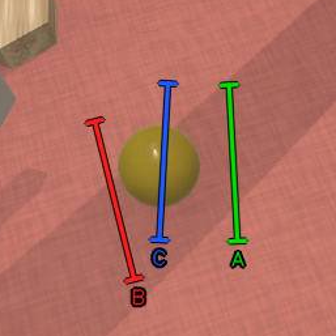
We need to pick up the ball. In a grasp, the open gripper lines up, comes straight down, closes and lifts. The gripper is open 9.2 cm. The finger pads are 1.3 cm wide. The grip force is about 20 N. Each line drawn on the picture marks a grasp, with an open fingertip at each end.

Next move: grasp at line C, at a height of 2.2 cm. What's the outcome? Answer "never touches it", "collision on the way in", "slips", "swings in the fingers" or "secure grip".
secure grip
